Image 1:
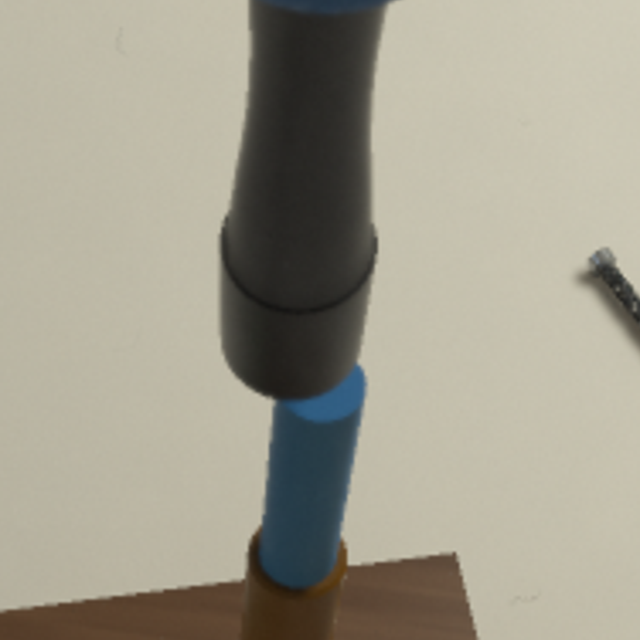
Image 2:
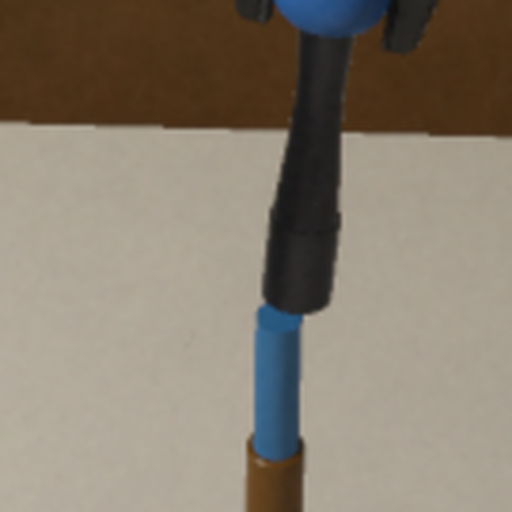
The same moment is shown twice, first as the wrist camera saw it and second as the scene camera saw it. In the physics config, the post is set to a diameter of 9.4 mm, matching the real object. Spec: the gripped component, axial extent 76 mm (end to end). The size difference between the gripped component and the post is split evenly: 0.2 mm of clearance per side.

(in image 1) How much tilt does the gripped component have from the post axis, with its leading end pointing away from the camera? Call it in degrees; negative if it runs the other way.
+10
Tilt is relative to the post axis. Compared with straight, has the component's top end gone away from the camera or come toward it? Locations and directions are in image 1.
Toward
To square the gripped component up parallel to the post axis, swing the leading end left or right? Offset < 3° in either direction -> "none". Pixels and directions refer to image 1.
none
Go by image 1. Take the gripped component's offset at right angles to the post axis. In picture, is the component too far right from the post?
No
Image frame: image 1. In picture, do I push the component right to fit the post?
Yes
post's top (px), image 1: [321, 383]
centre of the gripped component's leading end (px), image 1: [291, 338]
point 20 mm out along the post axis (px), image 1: [338, 259]
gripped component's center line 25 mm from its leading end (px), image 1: [301, 206]
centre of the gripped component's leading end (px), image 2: [296, 295]
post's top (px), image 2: [279, 316]
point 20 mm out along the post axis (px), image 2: [280, 241]
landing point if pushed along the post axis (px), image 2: [295, 321]
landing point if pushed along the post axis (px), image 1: [286, 378]
